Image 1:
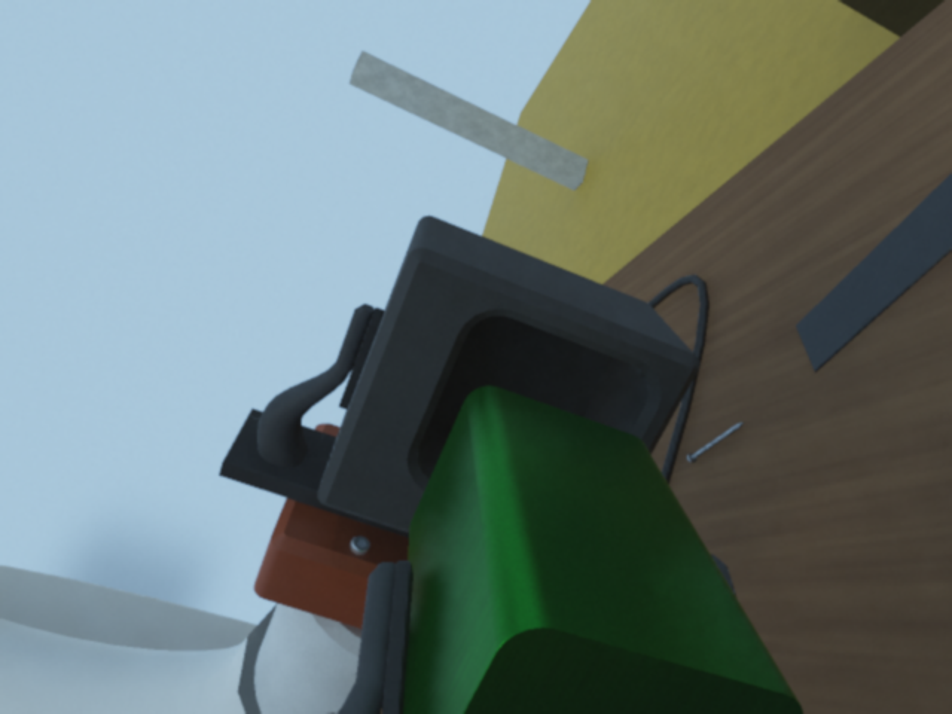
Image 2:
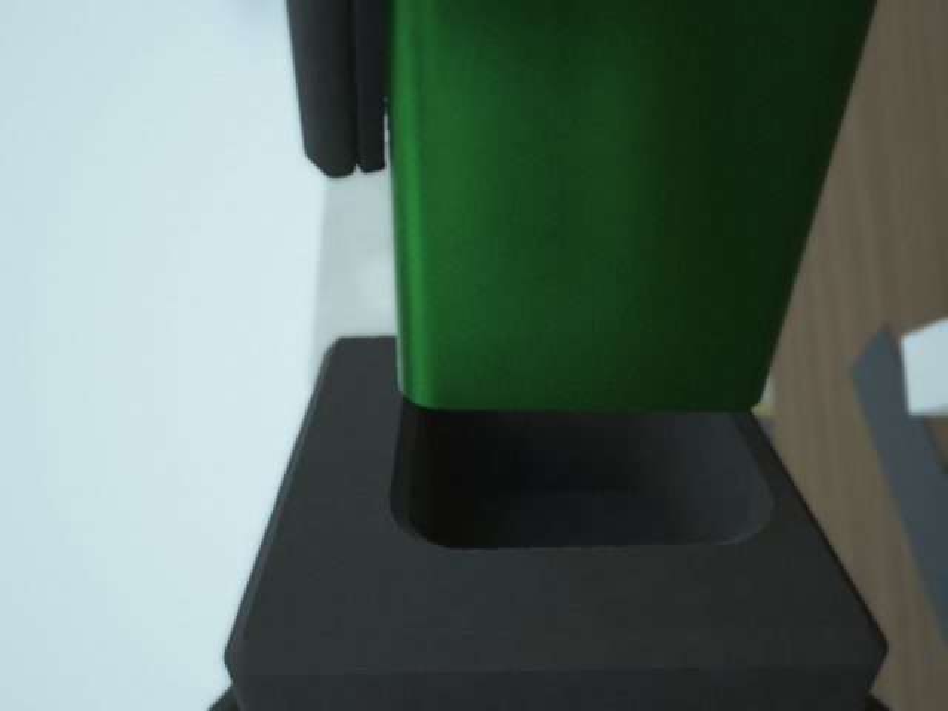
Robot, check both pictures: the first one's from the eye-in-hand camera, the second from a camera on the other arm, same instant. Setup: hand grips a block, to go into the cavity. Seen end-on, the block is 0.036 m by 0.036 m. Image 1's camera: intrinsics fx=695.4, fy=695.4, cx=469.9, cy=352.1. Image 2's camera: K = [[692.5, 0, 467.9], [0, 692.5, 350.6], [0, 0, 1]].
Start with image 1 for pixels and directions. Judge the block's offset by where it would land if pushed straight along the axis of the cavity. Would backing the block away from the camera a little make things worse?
Yes
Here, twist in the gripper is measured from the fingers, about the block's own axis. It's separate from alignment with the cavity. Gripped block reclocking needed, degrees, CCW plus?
+25°
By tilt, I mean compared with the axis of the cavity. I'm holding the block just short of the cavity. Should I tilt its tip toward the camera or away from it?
Away from the camera.
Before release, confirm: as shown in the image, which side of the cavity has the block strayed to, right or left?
Left
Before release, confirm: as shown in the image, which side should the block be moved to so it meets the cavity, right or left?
Right
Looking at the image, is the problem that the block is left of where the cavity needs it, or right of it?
It's left of it.
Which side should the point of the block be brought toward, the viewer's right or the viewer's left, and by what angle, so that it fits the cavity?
The viewer's right, 2°
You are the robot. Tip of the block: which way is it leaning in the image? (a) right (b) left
b
